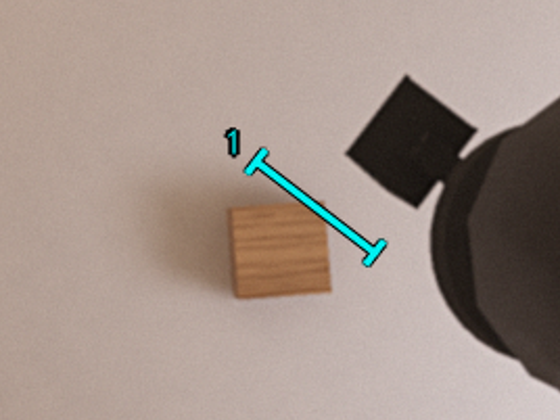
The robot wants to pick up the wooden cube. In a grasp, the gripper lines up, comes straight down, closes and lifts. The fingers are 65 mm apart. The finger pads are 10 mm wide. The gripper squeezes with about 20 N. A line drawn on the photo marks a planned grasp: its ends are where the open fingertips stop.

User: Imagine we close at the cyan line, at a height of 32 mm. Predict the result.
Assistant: It slips out as the fingers close.
